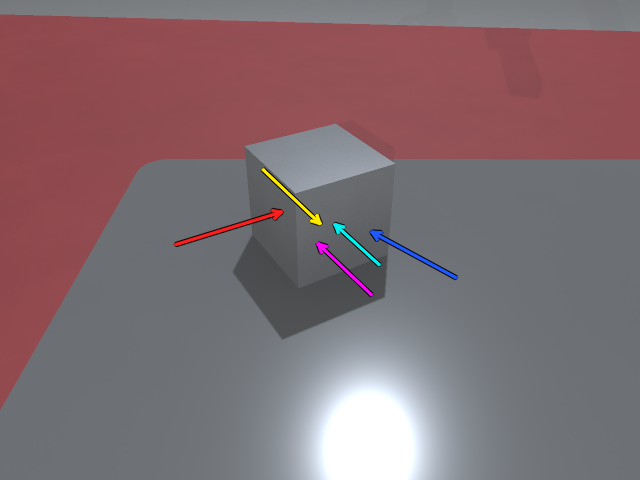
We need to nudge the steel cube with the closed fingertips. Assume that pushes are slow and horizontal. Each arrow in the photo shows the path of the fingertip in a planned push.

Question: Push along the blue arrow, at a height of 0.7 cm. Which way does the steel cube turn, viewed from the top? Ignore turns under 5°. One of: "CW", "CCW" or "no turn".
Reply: CCW
